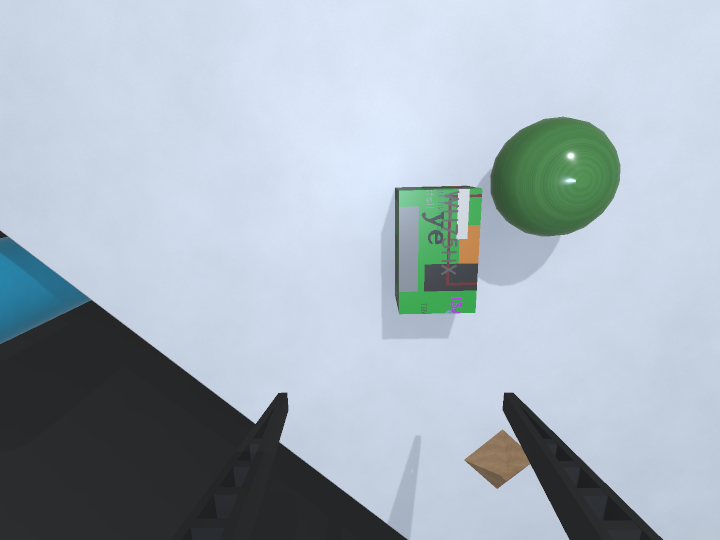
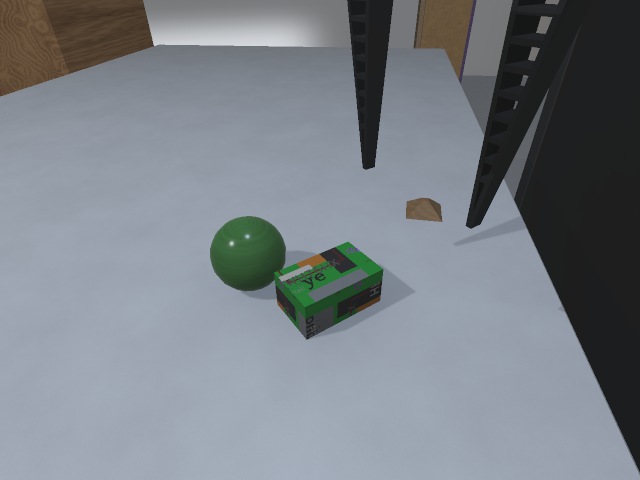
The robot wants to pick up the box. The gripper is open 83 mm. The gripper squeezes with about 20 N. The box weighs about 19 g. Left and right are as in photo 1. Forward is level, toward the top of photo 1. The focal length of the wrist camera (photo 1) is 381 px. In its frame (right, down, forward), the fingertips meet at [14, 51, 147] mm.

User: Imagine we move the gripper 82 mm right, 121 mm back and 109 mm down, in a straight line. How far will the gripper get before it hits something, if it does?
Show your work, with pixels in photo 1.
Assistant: Path of the gripper's tip: [394, 401] to [490, 457]
Height above the table: 88 mm to -21 mm
After 148 mm, a finger hits the table at [543, 447].
Answer: About 148 mm

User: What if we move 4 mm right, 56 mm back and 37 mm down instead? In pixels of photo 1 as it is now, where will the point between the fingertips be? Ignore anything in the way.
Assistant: [394, 453]

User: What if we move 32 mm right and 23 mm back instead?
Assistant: [473, 452]
